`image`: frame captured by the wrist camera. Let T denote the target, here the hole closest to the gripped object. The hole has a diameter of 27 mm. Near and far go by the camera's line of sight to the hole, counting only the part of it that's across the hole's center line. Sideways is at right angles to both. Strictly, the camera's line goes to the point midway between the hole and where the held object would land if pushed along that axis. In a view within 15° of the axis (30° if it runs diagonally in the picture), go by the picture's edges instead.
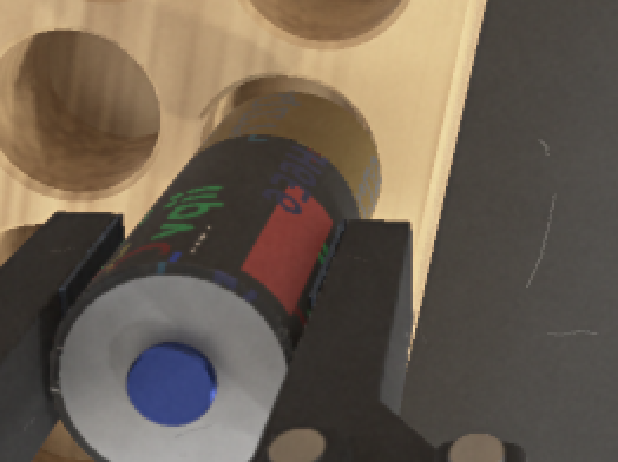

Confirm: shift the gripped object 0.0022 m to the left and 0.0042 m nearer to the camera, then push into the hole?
Not yet. That move goes the wrong way. Tilt the gripped object's tail end 3° further from the camera, pivoting on its tip. Move the gripped object 0.0022 m to the left and 0.0042 m further from the camera. Then guide it straight in.
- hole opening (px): (284, 160)
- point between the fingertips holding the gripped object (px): (235, 270)
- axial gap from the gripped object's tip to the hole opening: 0.0099 m
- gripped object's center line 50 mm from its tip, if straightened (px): (165, 402)
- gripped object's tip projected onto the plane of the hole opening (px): (309, 145)
